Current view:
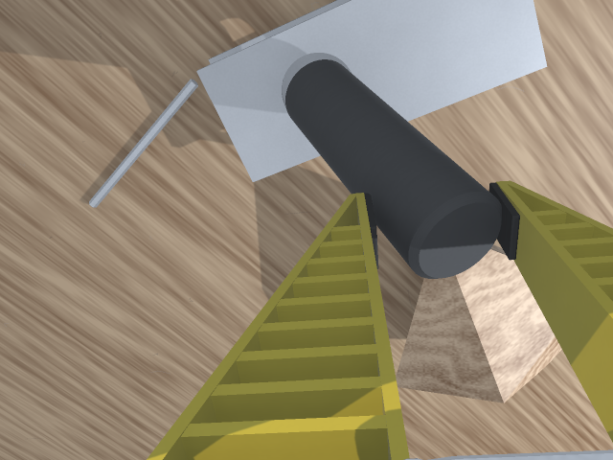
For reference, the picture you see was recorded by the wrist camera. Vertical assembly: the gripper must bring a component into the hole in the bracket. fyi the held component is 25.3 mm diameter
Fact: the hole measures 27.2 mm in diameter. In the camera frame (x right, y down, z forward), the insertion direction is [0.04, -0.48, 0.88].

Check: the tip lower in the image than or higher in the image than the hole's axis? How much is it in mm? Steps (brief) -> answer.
Tip at (317, 93), hole at (318, 91)
Gap along the axis ≈ 9.9 mm
Pushed straight in, it lands at (317, 86)
Its miss has a component of 4.1 px up in the image
Scale that way ≈ 2.75 px/mm
Offset = 4.1 / 2.75 = 1.5 mm
Final answer: 1.5 mm higher
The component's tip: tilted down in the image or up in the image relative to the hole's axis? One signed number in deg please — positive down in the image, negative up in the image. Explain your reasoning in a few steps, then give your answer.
Tip at (317, 93)
50 mm back along its center line: (385, 163)
If it were straight, that would be at (315, 139)
The difference has a component of 29.8 px down in the image
At about 3.49 px/mm, that's 29.8 / 3.49 = 8.5 mm
Its tail end leans asin(8.5 / 50) = 10° that way, so its tip points up in the image
Final answer: -10
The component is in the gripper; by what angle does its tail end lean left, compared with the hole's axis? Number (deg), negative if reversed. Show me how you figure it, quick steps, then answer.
Tip at (317, 93)
50 mm back along its center line: (385, 163)
If it were straight, that would be at (315, 139)
The difference has a component of 72.3 px right
At about 3.66 px/mm, that's 72.3 / 3.66 = 19.8 mm
Its tail end leans asin(19.8 / 50) = 23° that way, so its tip points left
Final answer: -23
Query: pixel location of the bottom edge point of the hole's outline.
(317, 127)
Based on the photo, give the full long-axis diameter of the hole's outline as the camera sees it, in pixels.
75
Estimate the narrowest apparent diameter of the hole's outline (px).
73
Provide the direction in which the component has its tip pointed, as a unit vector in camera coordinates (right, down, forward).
[-0.36, -0.59, 0.73]
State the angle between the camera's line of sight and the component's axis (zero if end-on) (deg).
33
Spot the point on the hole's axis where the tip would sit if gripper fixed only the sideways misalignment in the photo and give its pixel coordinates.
(318, 97)
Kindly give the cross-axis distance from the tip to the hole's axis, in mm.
1.5
